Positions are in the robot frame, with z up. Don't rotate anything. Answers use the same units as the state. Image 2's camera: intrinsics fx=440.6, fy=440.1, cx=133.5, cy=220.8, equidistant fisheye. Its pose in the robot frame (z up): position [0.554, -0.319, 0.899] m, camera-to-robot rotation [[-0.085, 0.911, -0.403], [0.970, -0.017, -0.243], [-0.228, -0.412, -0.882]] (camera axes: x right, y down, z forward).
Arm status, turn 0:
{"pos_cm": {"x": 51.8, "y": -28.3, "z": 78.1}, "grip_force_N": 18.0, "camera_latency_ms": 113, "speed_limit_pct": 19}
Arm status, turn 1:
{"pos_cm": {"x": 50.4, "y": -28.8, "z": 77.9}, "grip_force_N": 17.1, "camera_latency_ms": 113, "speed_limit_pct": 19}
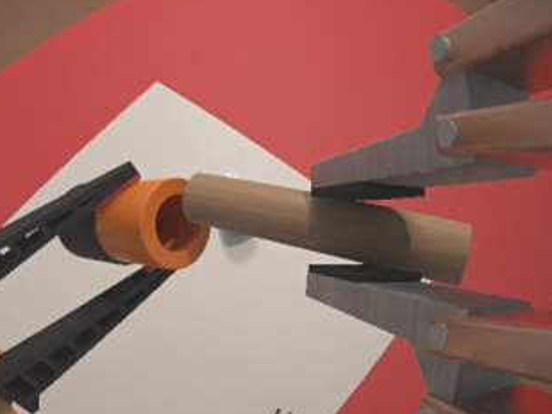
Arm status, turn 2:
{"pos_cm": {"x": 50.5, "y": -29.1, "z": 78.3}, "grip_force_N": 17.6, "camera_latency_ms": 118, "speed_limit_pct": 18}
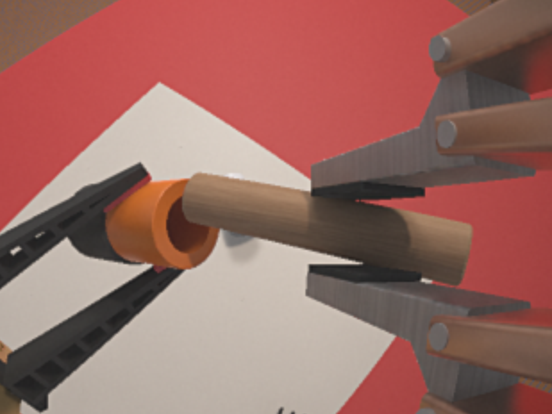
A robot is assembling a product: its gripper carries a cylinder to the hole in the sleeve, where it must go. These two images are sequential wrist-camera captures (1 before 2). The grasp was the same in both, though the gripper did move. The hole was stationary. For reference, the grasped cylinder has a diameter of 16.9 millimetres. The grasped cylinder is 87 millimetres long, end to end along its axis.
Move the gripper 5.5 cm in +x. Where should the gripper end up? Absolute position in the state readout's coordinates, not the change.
{"x": 56.0, "y": -29.1, "z": 78.3}
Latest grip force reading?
17.6 N
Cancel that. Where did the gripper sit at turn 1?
{"x": 50.4, "y": -28.8, "z": 77.9}
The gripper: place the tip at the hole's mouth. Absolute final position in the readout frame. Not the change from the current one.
{"x": 51.2, "y": -29.3, "z": 77.8}
